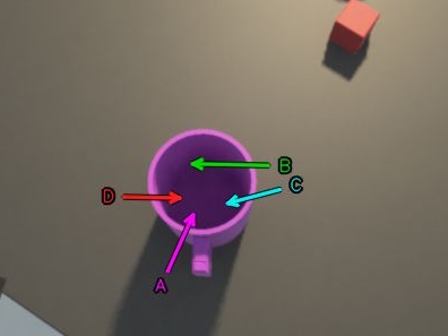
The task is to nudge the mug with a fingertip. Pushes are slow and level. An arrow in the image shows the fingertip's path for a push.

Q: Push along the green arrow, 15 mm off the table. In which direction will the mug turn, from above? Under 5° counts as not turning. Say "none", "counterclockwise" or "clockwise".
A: counterclockwise
